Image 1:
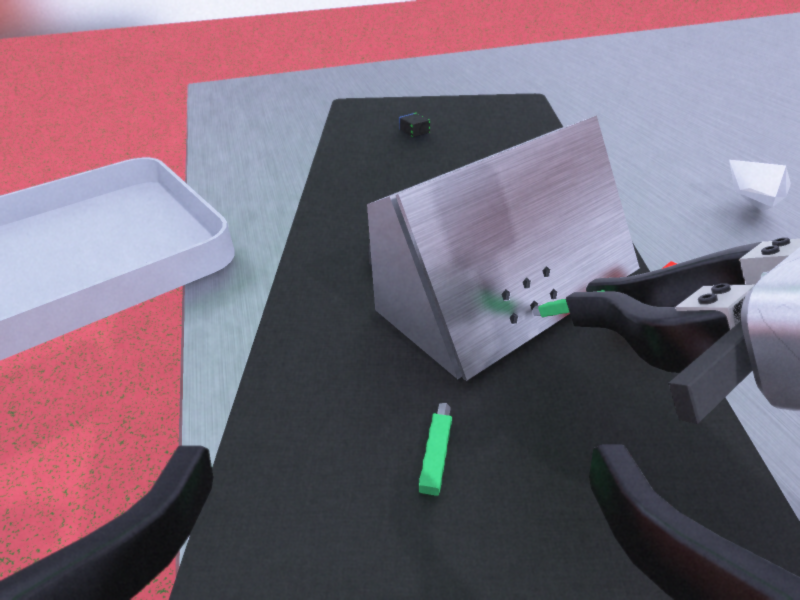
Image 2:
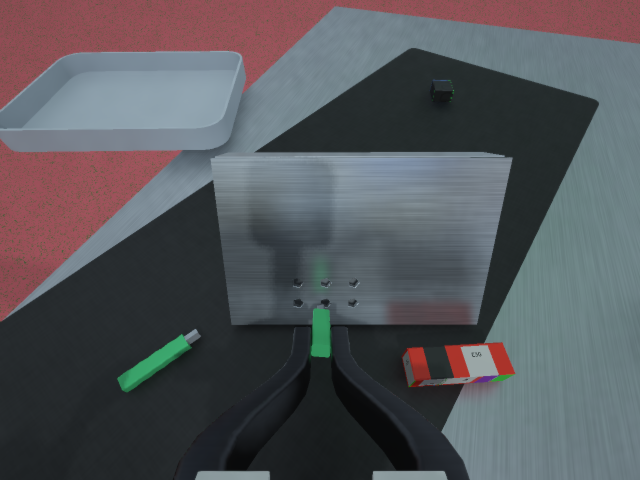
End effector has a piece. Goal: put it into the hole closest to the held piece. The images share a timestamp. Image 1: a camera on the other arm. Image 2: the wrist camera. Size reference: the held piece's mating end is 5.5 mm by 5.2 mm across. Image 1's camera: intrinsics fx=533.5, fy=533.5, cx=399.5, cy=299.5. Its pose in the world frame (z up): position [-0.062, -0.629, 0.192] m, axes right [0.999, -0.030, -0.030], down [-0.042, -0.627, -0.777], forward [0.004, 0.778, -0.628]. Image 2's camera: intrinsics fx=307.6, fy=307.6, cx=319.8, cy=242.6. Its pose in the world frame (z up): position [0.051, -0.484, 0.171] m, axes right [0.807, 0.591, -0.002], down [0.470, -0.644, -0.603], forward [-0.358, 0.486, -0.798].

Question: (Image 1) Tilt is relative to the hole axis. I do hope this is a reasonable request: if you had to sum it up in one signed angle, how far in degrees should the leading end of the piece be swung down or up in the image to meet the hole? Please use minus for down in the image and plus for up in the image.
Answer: +8.5°
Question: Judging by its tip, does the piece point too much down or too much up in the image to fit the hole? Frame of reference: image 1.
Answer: down
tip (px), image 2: [321, 308]
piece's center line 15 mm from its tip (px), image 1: [556, 307]
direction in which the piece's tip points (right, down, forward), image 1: [-0.44, 0.15, 0.89]
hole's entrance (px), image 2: [325, 303]
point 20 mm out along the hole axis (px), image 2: [326, 325]
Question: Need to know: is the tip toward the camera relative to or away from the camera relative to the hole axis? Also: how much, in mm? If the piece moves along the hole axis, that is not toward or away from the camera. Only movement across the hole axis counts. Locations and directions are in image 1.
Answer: 1.4 mm toward
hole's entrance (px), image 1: [534, 306]
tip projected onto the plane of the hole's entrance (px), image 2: [321, 306]
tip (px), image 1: [536, 311]
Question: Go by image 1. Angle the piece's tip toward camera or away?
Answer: toward
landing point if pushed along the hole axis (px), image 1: [532, 311]
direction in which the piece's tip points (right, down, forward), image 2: [0.01, -0.20, 0.98]
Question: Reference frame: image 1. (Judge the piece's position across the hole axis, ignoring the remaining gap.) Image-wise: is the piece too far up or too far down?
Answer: Too far down
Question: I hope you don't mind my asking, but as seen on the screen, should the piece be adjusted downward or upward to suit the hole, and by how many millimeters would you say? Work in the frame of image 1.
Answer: Upward, 2.6 mm
